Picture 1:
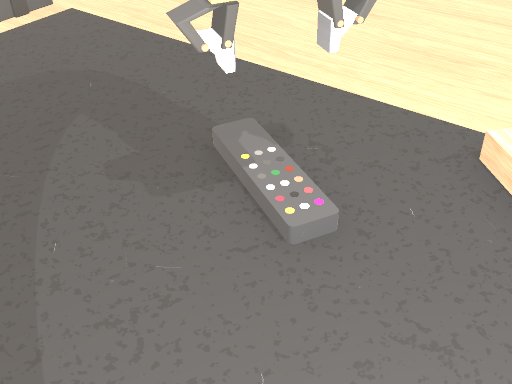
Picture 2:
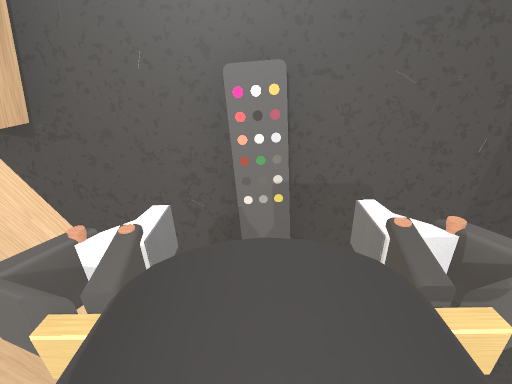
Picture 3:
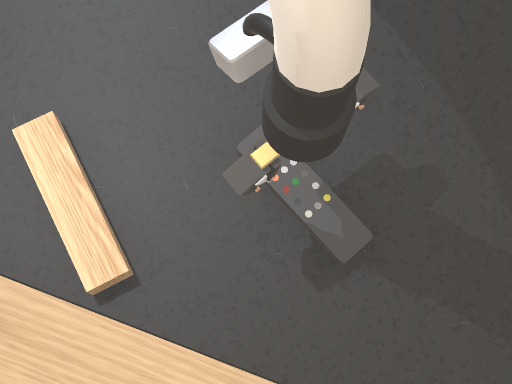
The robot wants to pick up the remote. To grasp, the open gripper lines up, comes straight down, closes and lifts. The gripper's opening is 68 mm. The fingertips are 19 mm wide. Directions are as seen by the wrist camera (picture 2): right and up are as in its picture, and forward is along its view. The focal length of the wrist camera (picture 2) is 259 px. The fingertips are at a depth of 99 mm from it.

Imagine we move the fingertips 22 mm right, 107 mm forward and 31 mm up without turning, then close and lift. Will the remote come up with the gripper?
No

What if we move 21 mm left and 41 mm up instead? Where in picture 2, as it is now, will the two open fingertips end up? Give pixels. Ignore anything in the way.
(119, 118) and (296, 112)

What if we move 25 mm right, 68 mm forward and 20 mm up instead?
(246, 181) and (352, 178)

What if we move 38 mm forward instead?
(197, 217) and (325, 213)

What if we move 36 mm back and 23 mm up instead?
(129, 150) and (408, 141)

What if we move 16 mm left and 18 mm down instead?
(132, 272) and (310, 268)

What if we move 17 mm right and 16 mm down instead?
(219, 267) and (398, 263)

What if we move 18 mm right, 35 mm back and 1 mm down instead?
(204, 250) and (482, 243)
